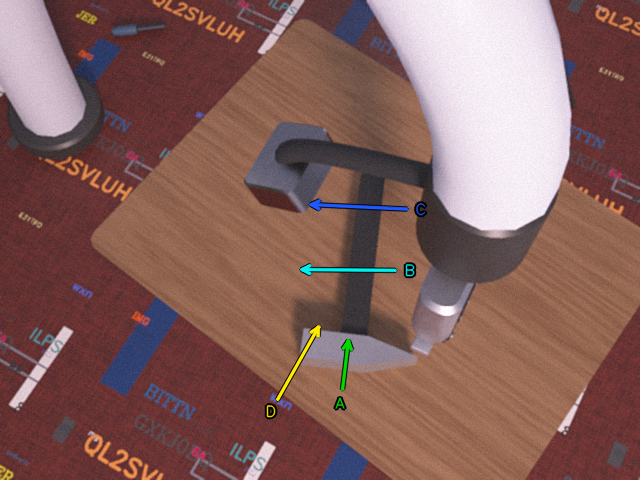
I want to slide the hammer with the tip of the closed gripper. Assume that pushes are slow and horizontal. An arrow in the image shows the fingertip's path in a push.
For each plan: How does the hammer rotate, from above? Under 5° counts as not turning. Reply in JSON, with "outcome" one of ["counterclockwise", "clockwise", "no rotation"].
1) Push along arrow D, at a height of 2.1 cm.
{"outcome": "clockwise"}
